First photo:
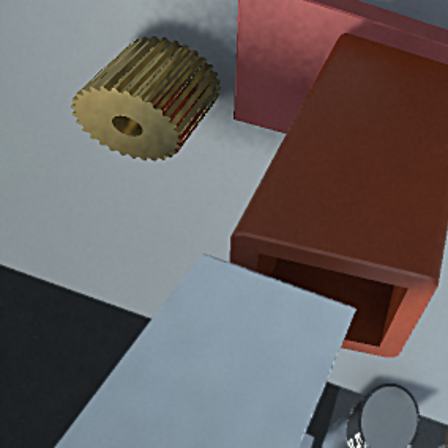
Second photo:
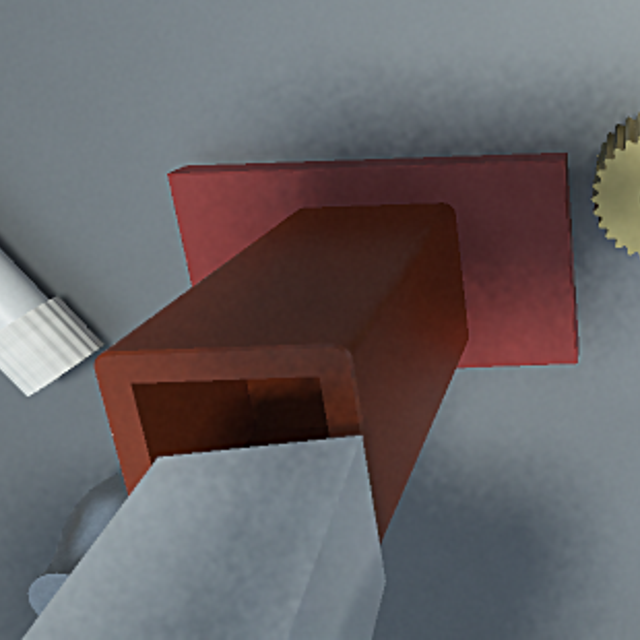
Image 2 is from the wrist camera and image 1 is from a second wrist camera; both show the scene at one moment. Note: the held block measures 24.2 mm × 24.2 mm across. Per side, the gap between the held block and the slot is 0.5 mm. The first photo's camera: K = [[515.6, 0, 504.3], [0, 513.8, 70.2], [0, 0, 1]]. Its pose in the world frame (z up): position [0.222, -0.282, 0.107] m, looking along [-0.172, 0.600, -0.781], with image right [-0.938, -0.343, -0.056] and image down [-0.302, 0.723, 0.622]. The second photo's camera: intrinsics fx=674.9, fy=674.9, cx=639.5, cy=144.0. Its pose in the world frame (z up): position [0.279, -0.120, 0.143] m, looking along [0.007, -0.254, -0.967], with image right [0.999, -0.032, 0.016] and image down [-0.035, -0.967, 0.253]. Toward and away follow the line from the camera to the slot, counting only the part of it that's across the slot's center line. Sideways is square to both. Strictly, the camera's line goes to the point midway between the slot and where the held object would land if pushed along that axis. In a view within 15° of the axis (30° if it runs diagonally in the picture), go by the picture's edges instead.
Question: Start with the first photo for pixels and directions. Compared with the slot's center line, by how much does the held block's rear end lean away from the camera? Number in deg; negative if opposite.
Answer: -2
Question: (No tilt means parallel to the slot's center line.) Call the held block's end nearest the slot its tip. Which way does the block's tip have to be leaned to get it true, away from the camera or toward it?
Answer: Toward
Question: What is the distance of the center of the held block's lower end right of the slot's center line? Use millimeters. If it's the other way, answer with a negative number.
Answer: -8
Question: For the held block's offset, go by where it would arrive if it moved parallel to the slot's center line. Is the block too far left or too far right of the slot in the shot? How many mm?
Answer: Left, 8 mm
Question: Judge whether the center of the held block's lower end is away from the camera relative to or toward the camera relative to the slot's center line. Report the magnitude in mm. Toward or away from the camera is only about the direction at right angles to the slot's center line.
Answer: 4 mm toward
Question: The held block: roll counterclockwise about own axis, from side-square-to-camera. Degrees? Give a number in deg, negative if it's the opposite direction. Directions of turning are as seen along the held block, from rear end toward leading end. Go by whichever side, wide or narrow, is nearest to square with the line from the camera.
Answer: 8
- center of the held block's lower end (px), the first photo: (273,316)
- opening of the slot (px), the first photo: (325,305)
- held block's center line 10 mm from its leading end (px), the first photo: (237,380)
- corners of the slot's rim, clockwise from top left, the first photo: (258,253), (408,288), (379,347), (251,319)
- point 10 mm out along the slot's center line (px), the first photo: (305,363)
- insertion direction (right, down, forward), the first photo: [0.06, -0.62, 0.78]
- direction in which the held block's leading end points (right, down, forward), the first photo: [0.16, -0.55, 0.82]
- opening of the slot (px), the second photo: (242,459)
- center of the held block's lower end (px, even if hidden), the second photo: (279,520)
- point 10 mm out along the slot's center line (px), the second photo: (197,516)
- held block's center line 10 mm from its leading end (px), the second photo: (248,588)
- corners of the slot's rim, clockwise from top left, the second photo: (130,383), (319,376), (346,530), (169,537)
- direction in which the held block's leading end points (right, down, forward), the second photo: [-0.14, -0.28, 0.95]
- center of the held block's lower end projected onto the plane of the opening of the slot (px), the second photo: (300,486)
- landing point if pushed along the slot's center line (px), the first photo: (286,283)
